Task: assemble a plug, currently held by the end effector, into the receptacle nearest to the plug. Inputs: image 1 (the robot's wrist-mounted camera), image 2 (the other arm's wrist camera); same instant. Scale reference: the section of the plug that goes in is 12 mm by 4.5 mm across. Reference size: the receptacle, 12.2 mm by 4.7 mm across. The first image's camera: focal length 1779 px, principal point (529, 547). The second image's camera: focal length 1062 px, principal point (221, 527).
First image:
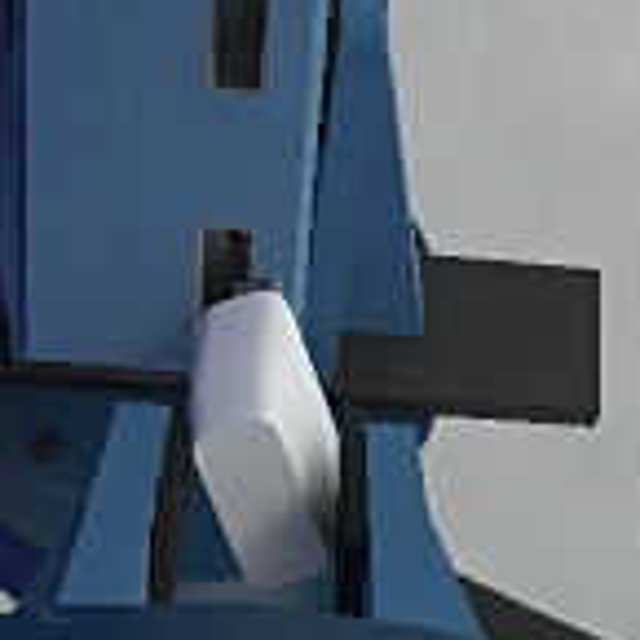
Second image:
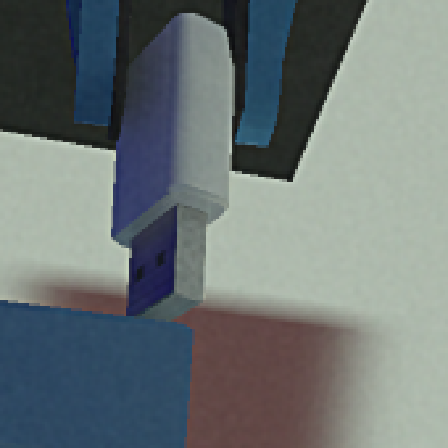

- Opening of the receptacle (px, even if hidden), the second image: (117, 342)

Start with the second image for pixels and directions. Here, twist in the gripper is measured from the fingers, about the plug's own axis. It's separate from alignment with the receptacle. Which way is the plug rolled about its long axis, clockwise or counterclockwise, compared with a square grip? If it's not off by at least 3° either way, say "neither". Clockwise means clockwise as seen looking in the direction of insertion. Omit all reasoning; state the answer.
Counterclockwise
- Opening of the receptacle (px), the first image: (224, 284)
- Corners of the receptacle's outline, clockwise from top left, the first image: (204, 227), (251, 231), (244, 340), (198, 336)
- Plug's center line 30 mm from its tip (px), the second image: (173, 99)

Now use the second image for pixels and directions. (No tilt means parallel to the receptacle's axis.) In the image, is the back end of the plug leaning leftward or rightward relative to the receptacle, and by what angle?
Leftward, 2°

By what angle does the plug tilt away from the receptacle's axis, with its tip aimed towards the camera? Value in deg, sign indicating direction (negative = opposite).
1

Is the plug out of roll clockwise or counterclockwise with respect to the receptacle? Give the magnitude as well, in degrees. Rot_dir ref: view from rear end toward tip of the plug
Counterclockwise, 23°
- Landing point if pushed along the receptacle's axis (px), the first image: (274, 315)
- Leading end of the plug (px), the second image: (163, 313)
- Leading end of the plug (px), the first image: (274, 330)

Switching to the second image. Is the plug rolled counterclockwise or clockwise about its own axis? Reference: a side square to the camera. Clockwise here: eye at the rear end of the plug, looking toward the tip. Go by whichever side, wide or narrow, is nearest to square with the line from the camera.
Counterclockwise
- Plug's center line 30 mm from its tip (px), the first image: (263, 467)

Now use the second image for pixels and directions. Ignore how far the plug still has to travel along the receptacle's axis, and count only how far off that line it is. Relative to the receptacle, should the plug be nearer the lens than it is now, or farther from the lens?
Farther
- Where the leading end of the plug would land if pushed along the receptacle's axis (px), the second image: (161, 340)
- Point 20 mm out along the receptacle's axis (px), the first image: (218, 372)
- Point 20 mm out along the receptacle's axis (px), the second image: (129, 197)
